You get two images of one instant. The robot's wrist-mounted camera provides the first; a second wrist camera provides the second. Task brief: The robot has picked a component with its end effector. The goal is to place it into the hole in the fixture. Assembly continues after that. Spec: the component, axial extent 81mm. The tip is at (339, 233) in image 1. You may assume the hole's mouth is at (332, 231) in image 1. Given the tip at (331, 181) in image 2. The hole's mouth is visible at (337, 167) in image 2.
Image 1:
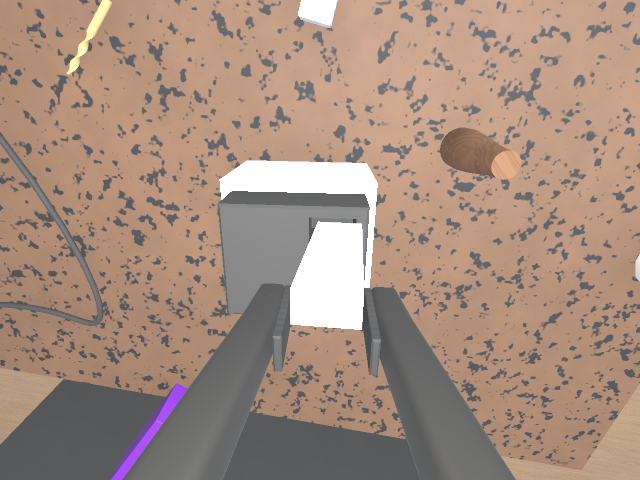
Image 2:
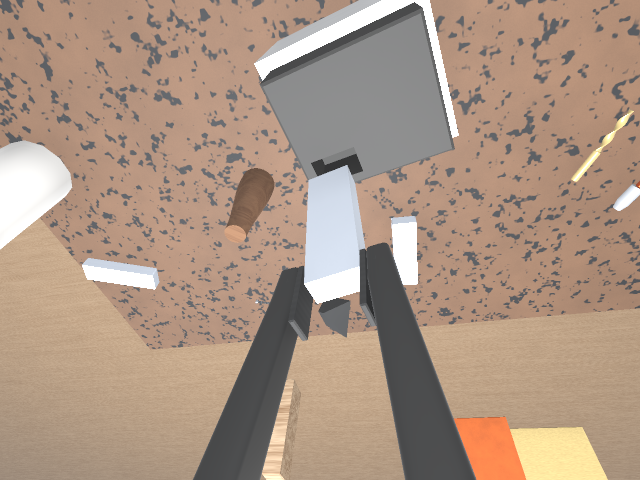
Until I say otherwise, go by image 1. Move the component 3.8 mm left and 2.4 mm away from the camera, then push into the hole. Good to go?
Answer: No. Swing the component's rear end 3.9° right and 3.2° away from the camera, pivoting on its tip. Then make that move, and guide it straight in.
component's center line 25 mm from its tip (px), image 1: (336, 249)
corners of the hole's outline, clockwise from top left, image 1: (308, 217), (356, 219), (355, 245), (308, 244)
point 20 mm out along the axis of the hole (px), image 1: (332, 245)
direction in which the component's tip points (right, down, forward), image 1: [0.10, -0.31, 0.94]
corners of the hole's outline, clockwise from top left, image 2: (310, 162), (353, 146), (363, 171), (321, 185)
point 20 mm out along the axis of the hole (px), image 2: (335, 184)
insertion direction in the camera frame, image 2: [0.08, -0.61, 0.79]
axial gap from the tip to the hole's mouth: 9.7 mm
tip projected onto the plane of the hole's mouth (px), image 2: (332, 173)
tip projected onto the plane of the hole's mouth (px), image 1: (339, 227)

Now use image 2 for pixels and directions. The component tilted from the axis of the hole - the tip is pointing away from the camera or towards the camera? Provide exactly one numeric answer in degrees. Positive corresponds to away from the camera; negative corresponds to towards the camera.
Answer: -0.8

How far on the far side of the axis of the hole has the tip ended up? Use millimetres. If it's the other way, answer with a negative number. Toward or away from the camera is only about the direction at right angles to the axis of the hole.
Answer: 4.0

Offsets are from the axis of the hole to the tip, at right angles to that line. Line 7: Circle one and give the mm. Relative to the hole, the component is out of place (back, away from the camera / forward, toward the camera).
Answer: Back, away from the camera, 4.0 mm
